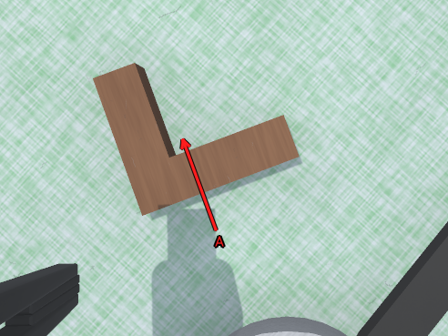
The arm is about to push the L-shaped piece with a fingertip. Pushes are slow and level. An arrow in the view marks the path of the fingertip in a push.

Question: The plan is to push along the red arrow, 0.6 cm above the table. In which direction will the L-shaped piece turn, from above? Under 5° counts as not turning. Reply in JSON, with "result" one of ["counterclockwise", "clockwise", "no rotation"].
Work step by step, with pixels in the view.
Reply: The push goes from (215, 229) to (183, 140).
In the view, it goes mostly up.
The center of mass is at (185, 147).
The push's line passes through the center of mass.
Pushing up, through the center of mass, slides it with almost no turn.
Answer: {"result": "no rotation"}
